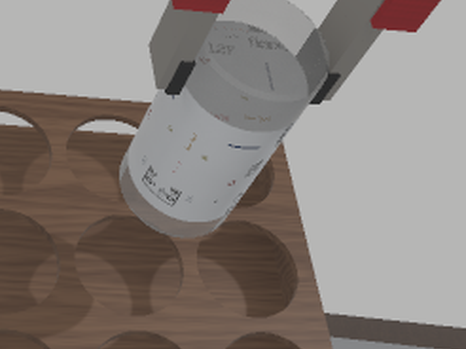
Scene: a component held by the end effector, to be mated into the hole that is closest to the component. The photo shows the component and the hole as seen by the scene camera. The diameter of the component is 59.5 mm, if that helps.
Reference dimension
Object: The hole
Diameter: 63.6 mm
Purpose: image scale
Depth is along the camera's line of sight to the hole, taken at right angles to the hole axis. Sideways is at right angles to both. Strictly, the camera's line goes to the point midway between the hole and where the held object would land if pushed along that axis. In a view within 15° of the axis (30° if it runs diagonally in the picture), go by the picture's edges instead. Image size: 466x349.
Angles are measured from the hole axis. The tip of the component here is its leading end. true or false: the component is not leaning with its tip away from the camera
false

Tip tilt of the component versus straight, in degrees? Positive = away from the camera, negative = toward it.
+2°
